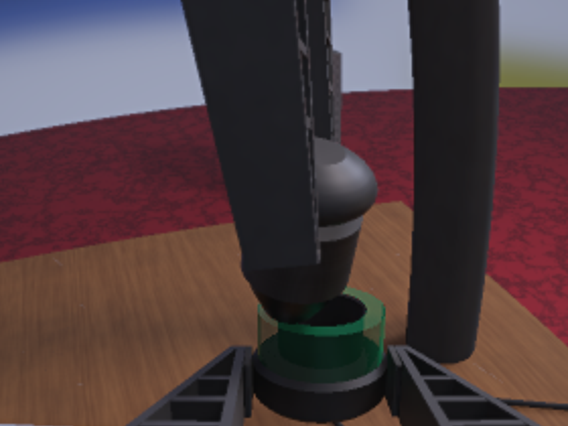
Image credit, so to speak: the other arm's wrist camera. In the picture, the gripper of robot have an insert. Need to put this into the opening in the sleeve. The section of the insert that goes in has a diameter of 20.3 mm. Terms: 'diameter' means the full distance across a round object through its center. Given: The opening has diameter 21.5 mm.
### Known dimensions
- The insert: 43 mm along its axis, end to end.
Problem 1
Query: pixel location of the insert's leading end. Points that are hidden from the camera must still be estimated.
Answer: (288, 307)

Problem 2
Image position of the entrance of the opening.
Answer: (321, 307)

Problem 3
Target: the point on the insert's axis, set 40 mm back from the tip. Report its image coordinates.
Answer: (313, 161)

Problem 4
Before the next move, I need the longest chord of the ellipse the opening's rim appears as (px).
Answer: 86 px

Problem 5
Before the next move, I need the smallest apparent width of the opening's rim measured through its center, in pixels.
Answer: 34 px

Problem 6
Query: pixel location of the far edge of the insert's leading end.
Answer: (290, 291)

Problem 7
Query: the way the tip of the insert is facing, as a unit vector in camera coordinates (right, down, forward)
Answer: [-0.12, 0.70, 0.71]

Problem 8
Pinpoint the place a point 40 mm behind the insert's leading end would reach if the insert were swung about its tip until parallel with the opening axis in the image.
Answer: (289, 143)

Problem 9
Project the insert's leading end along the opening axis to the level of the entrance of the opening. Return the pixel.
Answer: (288, 314)

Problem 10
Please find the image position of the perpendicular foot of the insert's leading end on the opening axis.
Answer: (321, 300)

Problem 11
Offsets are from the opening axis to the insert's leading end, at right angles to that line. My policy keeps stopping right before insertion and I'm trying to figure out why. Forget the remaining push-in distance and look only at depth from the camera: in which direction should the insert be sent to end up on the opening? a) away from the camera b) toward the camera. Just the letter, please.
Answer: a

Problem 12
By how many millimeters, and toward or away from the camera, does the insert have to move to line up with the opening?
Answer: 5 mm away from the camera.

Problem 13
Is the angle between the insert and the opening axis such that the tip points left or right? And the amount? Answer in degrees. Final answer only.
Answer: left, 8 degrees

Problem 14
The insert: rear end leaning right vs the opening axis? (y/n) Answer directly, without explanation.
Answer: yes

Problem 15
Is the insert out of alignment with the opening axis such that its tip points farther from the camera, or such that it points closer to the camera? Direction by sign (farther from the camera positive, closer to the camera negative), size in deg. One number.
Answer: 16

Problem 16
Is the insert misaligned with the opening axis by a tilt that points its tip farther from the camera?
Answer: yes

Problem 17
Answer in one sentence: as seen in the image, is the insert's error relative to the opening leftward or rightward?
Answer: Its error is leftward.

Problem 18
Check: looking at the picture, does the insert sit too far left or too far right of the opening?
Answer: Too far left
